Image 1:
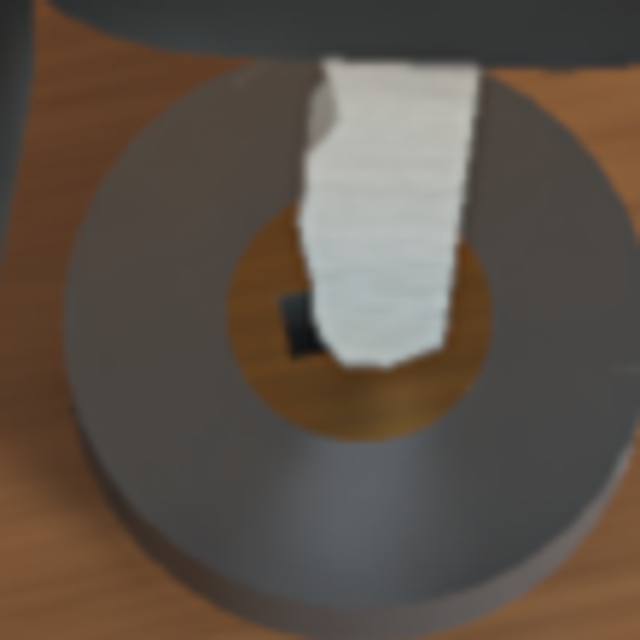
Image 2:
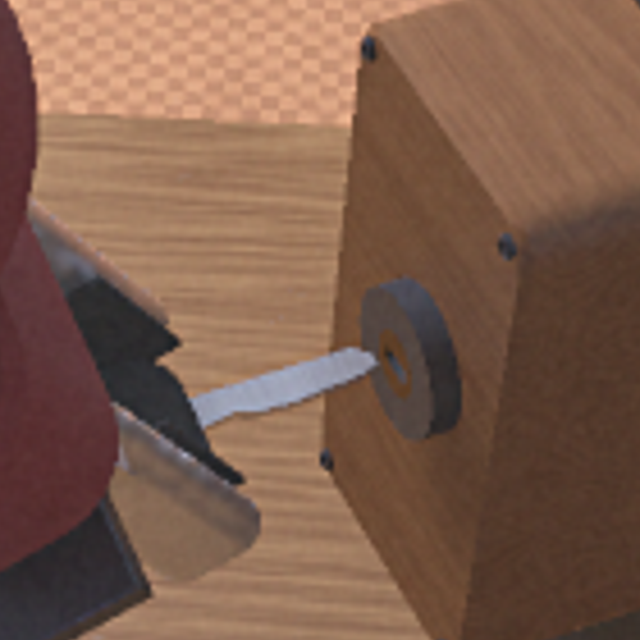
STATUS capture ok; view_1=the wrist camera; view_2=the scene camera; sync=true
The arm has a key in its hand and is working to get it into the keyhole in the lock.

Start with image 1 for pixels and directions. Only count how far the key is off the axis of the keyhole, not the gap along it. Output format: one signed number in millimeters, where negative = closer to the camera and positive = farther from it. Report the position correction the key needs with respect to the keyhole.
2.9
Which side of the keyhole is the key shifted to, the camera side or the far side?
The camera side, 2.9 mm.
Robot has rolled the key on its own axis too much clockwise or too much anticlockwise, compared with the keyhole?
clockwise
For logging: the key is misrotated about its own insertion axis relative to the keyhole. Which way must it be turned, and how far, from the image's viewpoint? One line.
counterclockwise 15 degrees
